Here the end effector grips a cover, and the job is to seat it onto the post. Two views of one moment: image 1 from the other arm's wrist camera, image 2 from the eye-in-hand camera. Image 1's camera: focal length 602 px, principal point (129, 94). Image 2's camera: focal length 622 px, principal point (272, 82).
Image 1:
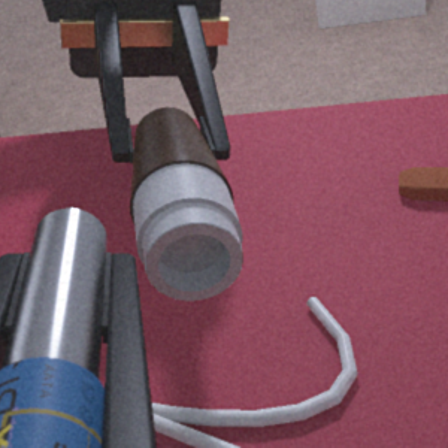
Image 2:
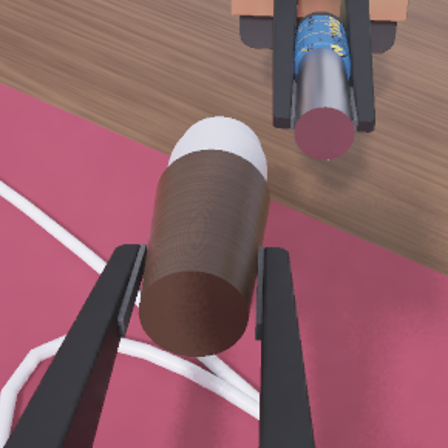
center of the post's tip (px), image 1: (70, 239)
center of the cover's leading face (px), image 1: (194, 263)
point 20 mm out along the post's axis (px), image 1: (77, 195)
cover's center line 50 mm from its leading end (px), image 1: (172, 160)
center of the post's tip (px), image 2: (324, 133)
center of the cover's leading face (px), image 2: (220, 153)
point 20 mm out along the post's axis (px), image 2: (325, 170)
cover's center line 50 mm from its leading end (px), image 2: (202, 260)
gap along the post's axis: 1 mm
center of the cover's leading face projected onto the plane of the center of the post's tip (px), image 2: (221, 152)
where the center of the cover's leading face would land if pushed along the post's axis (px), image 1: (194, 266)
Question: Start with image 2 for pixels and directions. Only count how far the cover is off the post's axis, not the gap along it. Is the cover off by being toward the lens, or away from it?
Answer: Away from the lens, 10 mm.
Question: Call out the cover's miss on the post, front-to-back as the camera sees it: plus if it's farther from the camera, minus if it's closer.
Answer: +10 mm
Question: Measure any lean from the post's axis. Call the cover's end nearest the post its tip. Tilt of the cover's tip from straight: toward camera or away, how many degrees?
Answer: Away, 3°
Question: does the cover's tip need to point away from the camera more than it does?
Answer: no
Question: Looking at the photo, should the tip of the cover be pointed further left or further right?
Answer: It should be pointed further right.
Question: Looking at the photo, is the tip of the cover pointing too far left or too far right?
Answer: It's pointing too far left.
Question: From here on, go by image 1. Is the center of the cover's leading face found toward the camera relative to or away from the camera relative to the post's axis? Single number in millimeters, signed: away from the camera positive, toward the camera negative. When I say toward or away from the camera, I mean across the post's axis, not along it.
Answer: 8
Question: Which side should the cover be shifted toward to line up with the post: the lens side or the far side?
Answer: the lens side
